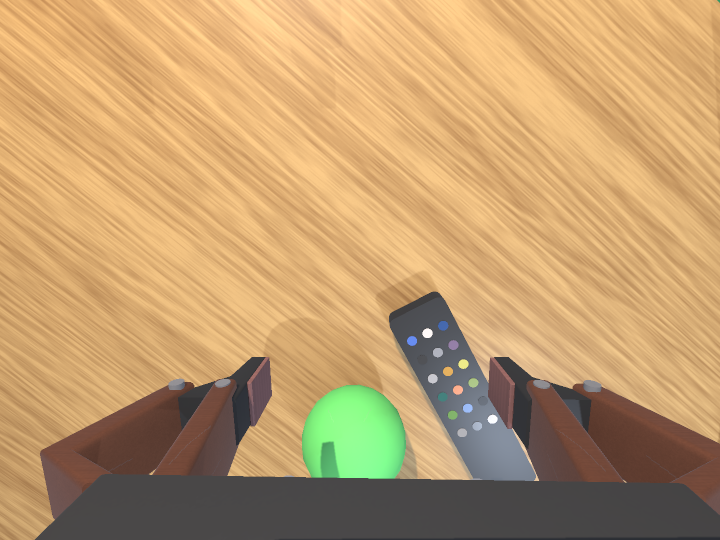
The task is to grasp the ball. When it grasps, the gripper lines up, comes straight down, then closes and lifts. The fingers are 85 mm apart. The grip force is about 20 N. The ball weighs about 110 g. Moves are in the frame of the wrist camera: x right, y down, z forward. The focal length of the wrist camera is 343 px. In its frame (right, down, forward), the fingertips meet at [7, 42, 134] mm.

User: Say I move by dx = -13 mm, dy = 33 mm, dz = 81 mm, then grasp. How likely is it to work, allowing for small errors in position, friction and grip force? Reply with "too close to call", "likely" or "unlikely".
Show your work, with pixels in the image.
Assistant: Open fingertips: [284, 388] and [418, 389]
Their height above the table: 47 mm
Way in: clear.
Between the pads: nothing. They close 3 mm to the side of it.
Answer: unlikely
